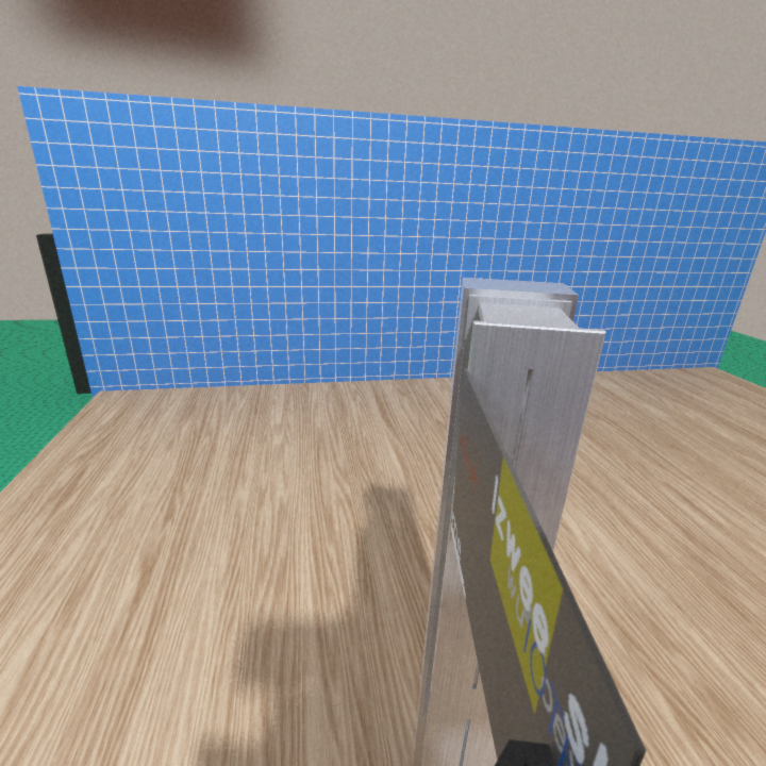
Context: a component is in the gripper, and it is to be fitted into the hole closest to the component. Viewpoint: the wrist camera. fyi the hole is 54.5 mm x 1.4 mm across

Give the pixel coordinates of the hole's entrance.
[515, 458]
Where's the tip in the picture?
[458, 455]
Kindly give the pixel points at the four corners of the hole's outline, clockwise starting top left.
[527, 372], [533, 372], [504, 532], [499, 531]
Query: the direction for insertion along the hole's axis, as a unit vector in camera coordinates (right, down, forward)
[0.15, -0.38, 0.91]
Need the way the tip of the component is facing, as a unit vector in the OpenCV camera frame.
[0.00, -0.40, 0.92]
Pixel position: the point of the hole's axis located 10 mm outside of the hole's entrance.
[519, 479]
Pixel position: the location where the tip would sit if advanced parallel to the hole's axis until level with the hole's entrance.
[458, 454]
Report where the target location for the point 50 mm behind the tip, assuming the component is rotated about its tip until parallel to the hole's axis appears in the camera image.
[460, 600]
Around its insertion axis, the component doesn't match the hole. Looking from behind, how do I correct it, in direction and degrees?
Clockwise by 2°
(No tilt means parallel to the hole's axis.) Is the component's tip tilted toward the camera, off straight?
Yes.
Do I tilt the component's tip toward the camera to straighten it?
No.
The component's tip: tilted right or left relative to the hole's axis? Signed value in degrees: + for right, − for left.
-8
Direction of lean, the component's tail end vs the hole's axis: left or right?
right
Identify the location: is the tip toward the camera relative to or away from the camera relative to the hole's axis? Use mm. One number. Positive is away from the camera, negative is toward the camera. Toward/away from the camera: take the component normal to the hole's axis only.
-3.2
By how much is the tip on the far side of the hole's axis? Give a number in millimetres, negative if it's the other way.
-3.2
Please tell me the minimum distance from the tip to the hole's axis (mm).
15.9 mm
